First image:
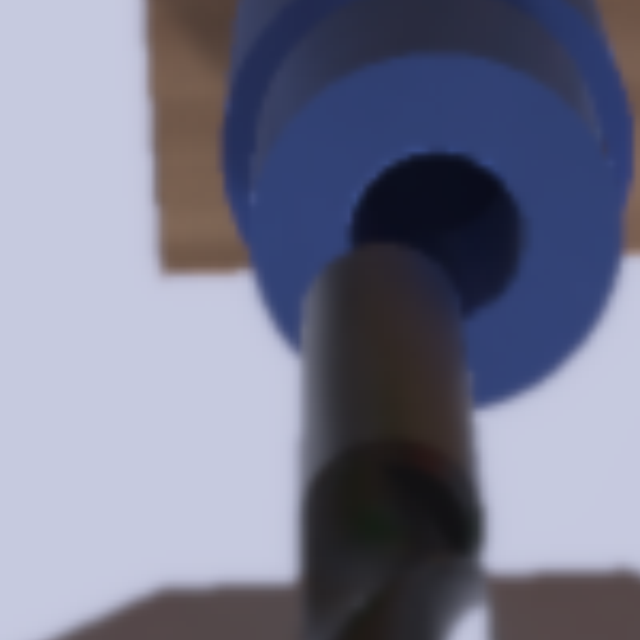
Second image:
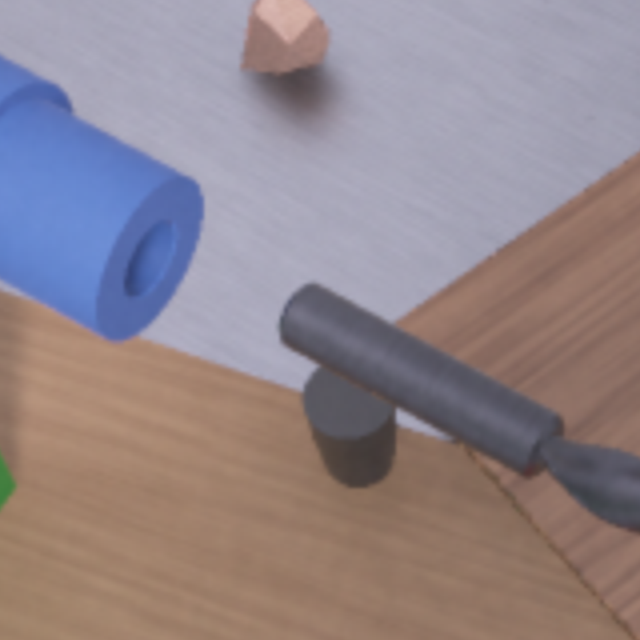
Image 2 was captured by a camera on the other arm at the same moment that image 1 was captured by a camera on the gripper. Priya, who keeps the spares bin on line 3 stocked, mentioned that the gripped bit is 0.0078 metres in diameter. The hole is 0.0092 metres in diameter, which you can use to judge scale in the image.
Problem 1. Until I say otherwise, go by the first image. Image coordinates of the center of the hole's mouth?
(435, 236)

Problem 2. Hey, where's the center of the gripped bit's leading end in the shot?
(382, 316)

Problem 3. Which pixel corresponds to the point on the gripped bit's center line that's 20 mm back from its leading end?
(387, 440)

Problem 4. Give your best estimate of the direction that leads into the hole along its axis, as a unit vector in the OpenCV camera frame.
[0.05, -0.25, 0.97]

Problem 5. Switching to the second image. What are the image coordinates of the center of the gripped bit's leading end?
(294, 311)

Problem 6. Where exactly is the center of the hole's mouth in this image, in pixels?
(151, 260)

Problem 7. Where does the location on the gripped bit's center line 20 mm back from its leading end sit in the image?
(449, 395)

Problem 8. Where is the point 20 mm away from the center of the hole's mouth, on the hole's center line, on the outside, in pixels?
(302, 342)

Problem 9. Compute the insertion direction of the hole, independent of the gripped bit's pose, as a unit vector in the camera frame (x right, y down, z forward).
[-0.85, -0.49, 0.19]

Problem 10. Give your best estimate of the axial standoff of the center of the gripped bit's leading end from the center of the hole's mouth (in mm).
16.8

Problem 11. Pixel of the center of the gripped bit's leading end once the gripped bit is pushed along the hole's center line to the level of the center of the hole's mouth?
(167, 242)

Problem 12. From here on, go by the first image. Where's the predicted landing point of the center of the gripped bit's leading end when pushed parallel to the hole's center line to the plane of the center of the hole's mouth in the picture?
(378, 229)

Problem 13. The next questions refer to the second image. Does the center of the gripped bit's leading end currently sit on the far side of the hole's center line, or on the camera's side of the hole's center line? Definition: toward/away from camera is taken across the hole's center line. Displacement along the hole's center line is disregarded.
Far side

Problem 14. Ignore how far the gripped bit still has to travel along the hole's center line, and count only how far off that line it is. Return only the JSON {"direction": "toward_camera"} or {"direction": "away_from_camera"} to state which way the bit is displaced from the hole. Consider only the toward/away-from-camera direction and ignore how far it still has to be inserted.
{"direction": "away_from_camera"}
